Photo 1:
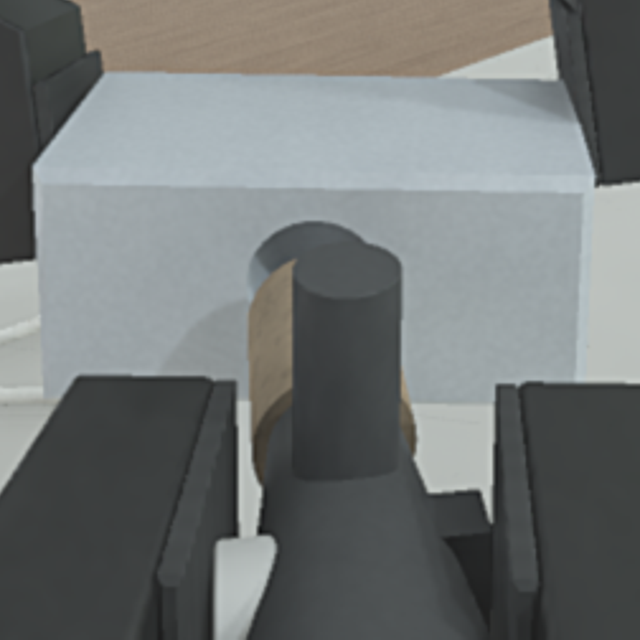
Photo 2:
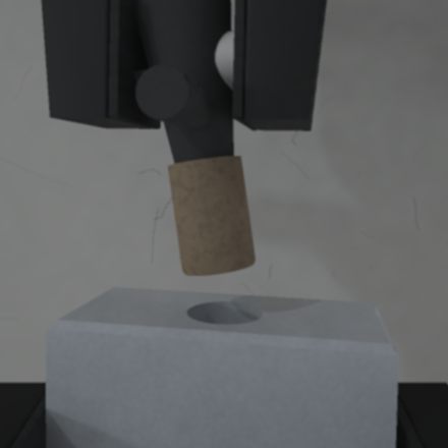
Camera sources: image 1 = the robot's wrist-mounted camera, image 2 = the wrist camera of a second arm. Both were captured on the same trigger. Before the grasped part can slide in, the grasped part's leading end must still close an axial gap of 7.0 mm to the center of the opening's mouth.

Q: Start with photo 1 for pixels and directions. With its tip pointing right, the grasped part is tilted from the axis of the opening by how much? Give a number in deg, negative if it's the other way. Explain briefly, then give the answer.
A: Tip at (317, 315)
30 mm back along its center line: (356, 609)
If it were straight, that would be at (266, 607)
The difference has a component of 89.9 px right
At about 18.03 px/mm, that's 89.9 / 18.03 = 5.0 mm
Its tail end leans asin(5.0 / 30) = 10° that way, so its tip points left
=> -10
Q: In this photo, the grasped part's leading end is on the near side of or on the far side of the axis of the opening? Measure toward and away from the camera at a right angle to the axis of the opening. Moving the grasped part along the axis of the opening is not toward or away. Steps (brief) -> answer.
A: Photo 1: tip at (317, 315), opening at (315, 285)
Photo 2: tip at (219, 268), opening at (225, 312)
Let g be the gap along the axis, d the offset away from photo 1's camera, and s the offset to the right in photo 1
s ≈ 0.6 mm
In photo 1 it looks 2.2 mm out along the axis: 0.49 g + 0.87 d = 2.2
In photo 2 it looks 6.4 mm out along the axis: 0.96 g + 0.27 d + 0.09 s = 6.4
Solving: g = 7.0 mm, d = -1.4 mm
=> Near side
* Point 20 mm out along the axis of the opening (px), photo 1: (287, 434)
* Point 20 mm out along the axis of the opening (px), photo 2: (228, 180)
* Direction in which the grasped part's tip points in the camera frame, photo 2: [0.14, 0.99, -0.01]
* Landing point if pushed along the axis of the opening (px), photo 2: (218, 314)
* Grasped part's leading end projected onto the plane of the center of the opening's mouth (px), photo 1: (325, 271)
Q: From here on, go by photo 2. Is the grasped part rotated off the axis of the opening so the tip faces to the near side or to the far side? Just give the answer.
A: Near side
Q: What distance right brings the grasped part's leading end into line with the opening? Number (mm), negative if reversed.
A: 1.1
